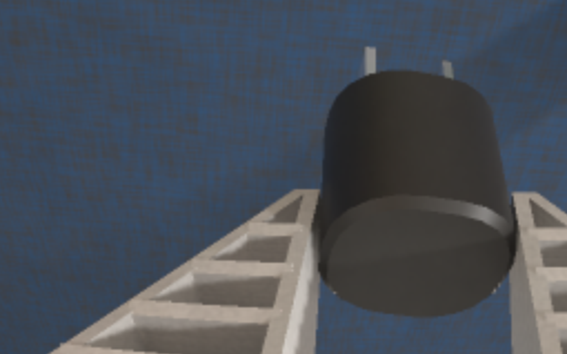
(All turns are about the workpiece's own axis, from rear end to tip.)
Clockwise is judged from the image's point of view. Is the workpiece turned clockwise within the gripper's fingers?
yes
